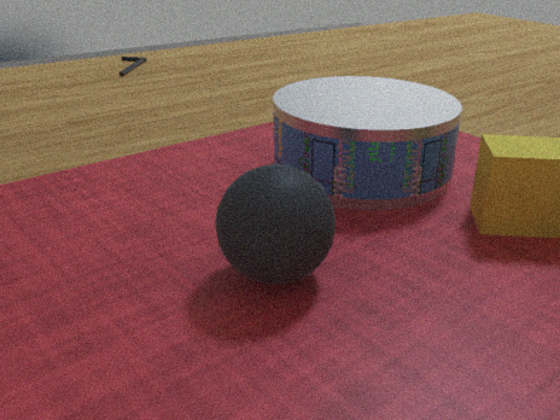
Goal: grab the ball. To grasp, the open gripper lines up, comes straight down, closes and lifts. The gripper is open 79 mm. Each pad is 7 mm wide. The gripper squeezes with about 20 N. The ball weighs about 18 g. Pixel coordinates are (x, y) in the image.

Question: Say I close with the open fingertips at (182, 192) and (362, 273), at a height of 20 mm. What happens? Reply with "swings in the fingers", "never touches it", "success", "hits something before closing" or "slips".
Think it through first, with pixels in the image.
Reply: Way in: clear.
The fingers overlap it by 19 mm from their tips.
Width at the pads: 37 mm
Once gripped, the pads press on it about 10° from head-on.
Weight: about 18 g
Center of mass: (276, 224), 5 mm horizontally from the middle of where it's gripped
The pads can hold that.
Answer: success
